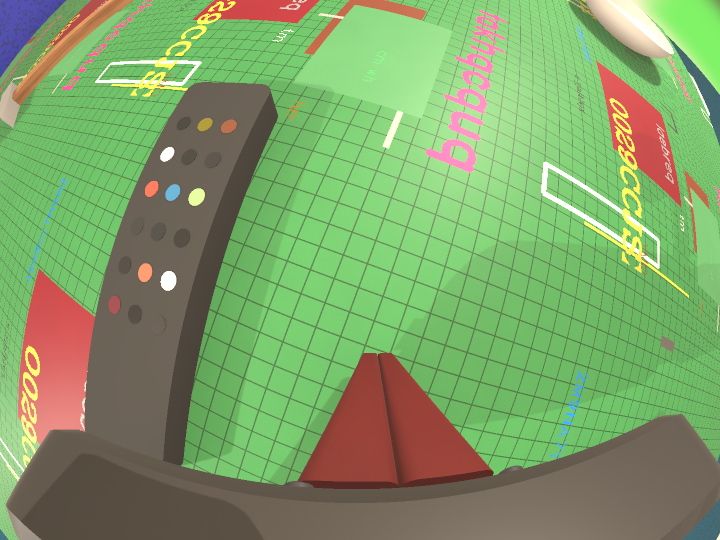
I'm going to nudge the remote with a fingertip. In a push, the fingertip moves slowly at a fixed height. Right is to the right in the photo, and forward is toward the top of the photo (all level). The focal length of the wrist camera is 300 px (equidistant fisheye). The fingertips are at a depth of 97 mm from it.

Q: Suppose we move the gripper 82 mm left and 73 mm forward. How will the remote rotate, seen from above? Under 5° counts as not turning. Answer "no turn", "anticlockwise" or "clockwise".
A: anticlockwise

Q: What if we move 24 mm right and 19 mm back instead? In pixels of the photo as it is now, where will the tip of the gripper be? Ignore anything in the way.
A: [446, 405]

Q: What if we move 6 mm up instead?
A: [379, 358]

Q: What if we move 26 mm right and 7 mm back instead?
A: [451, 373]

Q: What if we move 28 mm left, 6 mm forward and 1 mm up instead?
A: [292, 338]
